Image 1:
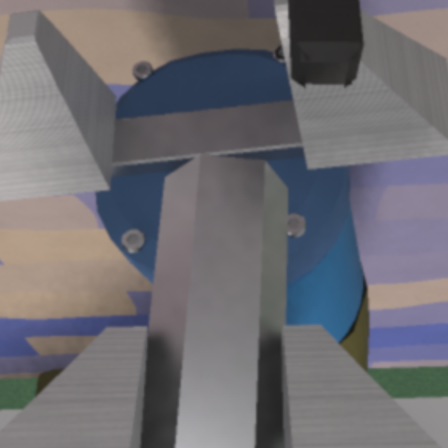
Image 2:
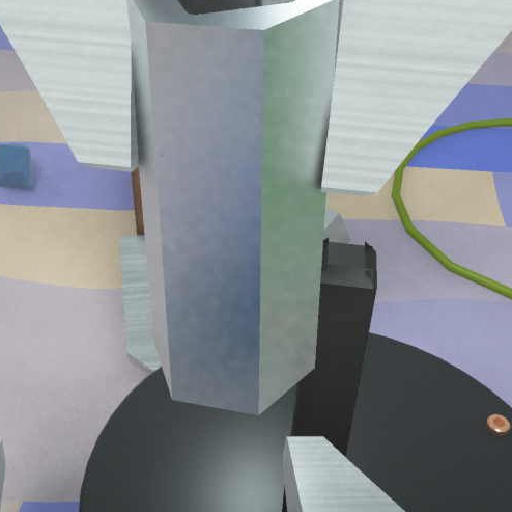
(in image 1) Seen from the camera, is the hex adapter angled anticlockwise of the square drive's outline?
Yes

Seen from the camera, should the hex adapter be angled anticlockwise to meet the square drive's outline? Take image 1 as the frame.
No

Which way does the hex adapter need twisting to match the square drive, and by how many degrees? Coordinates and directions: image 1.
Clockwise, 24.1°

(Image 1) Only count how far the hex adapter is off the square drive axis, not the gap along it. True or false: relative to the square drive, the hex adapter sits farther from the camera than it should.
True

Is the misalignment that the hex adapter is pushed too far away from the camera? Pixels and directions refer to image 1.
Yes

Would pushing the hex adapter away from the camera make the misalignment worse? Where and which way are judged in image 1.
Yes

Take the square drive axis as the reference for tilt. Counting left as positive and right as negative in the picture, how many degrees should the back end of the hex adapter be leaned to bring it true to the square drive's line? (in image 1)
-2.9°

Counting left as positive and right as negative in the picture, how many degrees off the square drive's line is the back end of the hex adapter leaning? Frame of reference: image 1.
2.9°

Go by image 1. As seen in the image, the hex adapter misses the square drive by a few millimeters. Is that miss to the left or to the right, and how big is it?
To the left, 15.4 mm

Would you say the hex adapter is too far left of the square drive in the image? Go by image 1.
Yes

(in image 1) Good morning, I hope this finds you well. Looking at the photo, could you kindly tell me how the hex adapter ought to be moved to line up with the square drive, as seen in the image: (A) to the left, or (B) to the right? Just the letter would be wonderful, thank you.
B
